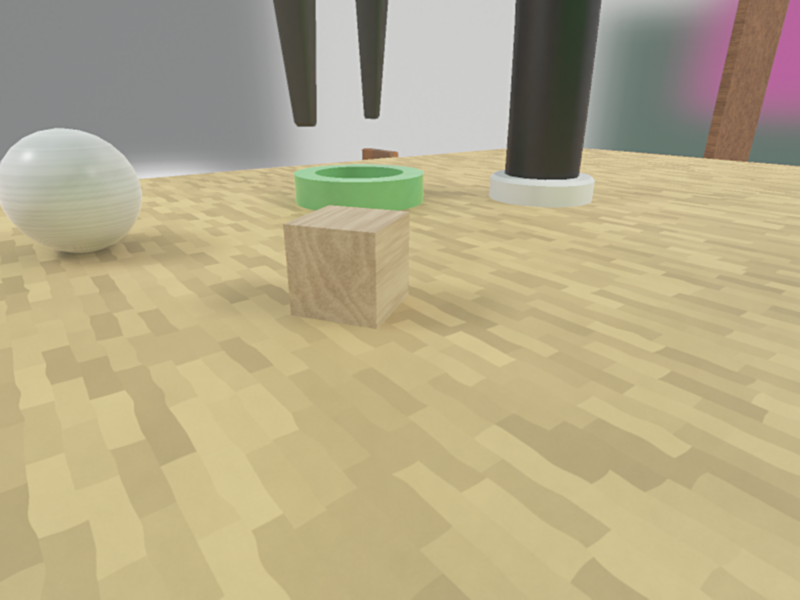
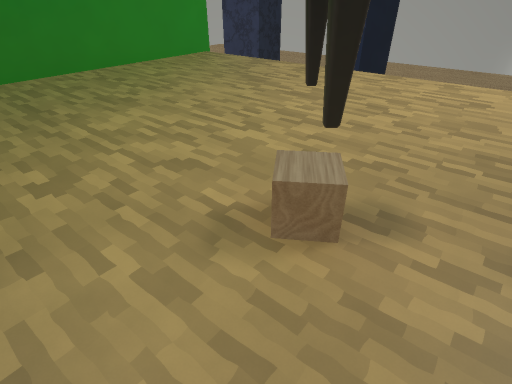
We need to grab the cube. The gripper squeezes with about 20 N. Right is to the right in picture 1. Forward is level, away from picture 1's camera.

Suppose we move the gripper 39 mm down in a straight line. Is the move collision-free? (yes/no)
yes
